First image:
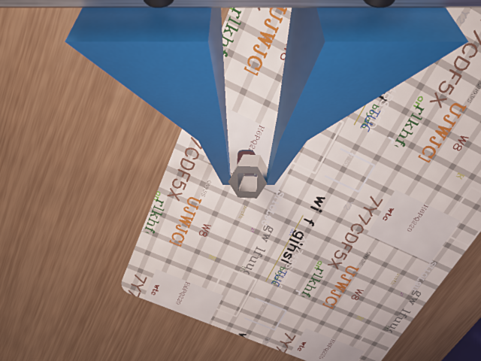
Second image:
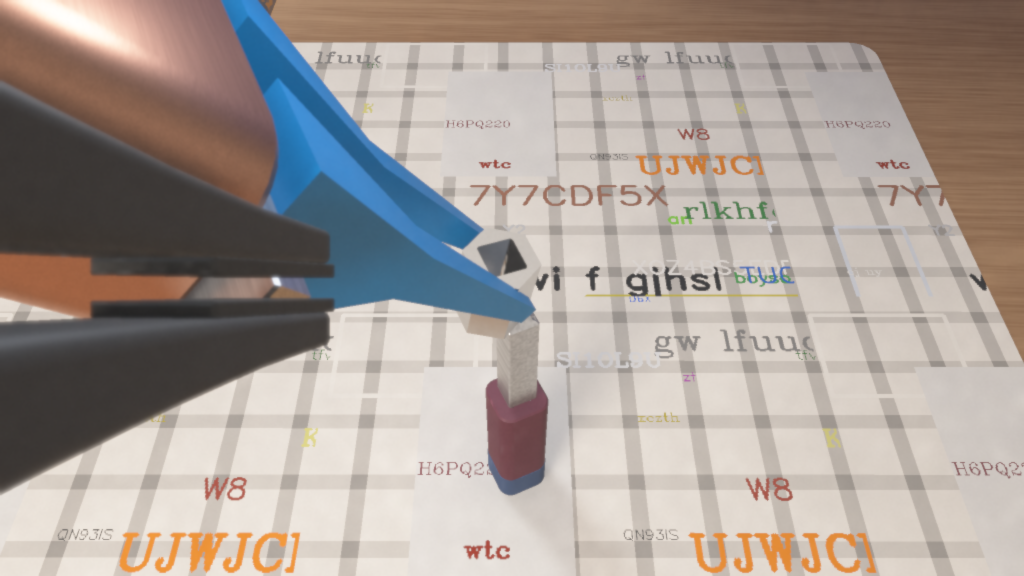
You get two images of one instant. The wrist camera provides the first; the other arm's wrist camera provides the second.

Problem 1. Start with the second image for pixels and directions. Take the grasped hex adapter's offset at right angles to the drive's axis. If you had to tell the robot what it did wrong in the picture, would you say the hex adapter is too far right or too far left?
I'd say it's too far left.
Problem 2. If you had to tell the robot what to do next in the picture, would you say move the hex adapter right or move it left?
I'd say move it right.
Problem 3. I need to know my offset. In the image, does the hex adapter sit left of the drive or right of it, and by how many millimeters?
Left of it, 7.8 mm
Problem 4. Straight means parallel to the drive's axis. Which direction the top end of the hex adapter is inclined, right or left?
It is inclined to the right.
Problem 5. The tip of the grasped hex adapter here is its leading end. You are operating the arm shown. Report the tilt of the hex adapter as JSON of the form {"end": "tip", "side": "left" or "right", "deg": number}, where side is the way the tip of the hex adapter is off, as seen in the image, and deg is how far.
{"end": "tip", "side": "left", "deg": 9}
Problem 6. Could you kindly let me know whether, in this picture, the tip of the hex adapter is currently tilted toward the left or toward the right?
The tip is tilted toward the left.
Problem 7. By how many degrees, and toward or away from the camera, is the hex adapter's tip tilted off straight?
4 degrees, away from the camera.
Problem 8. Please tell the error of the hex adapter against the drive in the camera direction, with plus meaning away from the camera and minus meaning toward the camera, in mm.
-2.4 mm
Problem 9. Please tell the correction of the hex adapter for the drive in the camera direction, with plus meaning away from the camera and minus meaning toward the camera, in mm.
+2.4 mm
